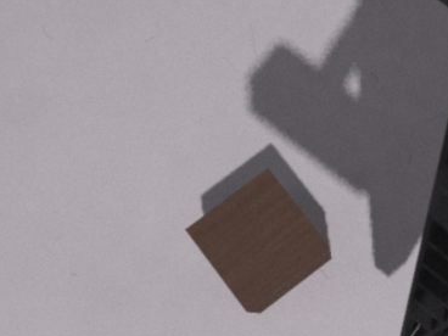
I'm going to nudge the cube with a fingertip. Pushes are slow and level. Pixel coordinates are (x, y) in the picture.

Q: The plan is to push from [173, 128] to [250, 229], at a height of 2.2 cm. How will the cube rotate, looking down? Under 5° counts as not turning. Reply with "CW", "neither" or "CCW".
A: neither
